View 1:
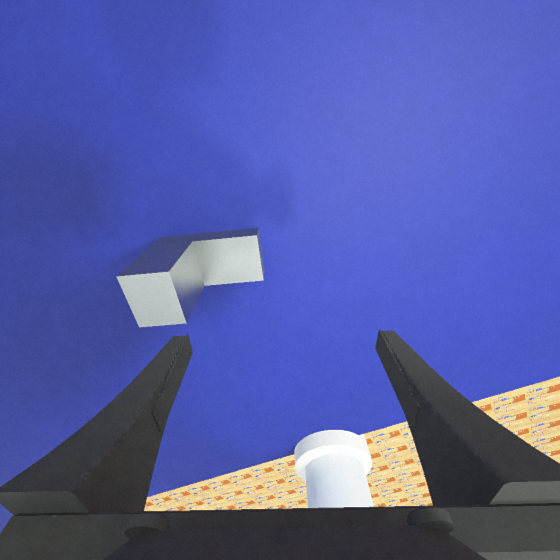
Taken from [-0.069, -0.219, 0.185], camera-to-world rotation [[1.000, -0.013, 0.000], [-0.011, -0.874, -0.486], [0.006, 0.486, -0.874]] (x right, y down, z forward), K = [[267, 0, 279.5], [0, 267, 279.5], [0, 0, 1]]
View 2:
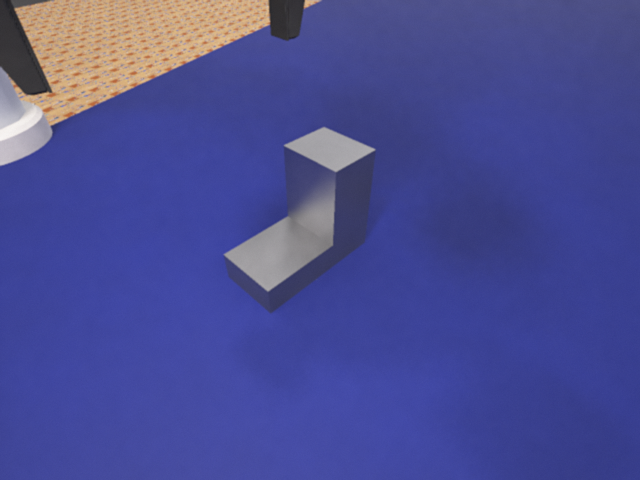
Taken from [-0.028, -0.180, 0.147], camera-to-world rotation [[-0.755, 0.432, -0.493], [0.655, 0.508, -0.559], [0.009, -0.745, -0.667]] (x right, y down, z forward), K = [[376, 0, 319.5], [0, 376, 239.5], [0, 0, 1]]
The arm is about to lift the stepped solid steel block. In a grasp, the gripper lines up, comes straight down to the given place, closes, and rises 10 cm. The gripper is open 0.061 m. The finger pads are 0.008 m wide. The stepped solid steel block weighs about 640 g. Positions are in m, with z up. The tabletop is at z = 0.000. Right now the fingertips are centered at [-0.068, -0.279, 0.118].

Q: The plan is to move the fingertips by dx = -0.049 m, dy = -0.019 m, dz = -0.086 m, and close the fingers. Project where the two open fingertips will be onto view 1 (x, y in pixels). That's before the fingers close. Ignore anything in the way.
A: [158, 274] and [252, 271]

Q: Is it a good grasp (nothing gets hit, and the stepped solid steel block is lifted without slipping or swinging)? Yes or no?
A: No

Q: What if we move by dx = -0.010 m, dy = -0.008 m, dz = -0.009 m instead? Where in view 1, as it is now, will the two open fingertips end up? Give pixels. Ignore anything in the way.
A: [174, 343] and [337, 339]

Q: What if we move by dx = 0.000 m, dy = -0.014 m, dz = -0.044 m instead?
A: [220, 303] and [343, 300]

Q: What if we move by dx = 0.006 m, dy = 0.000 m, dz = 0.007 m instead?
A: [203, 358] and [402, 353]

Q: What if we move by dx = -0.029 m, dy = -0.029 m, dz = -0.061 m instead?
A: [179, 309] and [284, 307]

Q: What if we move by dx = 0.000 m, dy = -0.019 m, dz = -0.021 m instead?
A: [212, 342] and [353, 338]

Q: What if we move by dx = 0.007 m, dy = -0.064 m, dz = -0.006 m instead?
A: [232, 439] and [364, 436]

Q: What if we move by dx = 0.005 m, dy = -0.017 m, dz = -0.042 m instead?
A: [229, 310] and [353, 307]

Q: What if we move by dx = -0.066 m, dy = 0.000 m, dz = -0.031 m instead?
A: [58, 295] and [200, 292]
